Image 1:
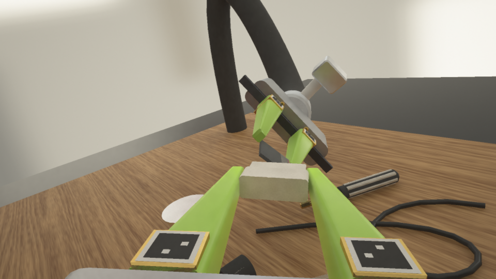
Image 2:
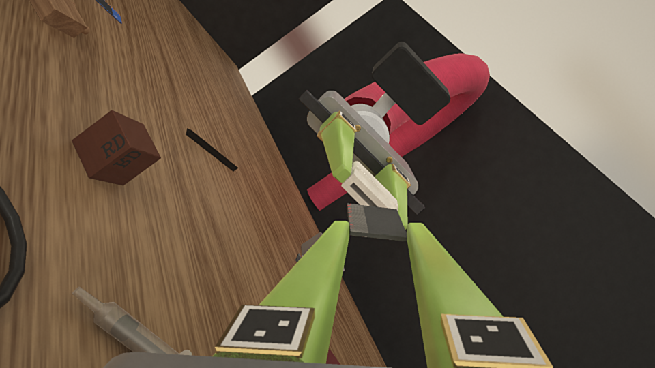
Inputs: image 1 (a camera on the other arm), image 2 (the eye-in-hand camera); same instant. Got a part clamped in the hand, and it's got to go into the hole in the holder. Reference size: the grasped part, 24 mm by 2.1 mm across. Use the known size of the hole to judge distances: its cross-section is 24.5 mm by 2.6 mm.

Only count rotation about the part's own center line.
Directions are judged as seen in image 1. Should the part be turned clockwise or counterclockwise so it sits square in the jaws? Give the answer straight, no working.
Clockwise
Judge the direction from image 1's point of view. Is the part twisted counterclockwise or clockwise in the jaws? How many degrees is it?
Counterclockwise, 8°
